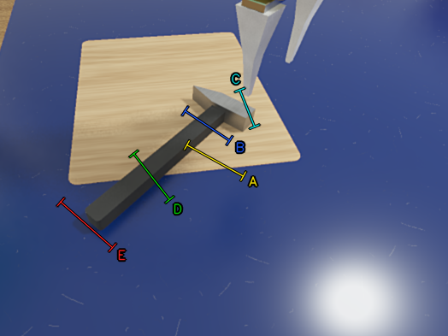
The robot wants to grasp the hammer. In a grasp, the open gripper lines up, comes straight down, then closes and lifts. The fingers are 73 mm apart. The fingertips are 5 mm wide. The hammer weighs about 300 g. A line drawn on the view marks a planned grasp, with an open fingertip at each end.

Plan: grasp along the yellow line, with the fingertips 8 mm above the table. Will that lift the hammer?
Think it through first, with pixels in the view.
Open fingertips: (186, 145) and (243, 176)
Way in: a finger hits the hammer at (186, 141).
Answer: No
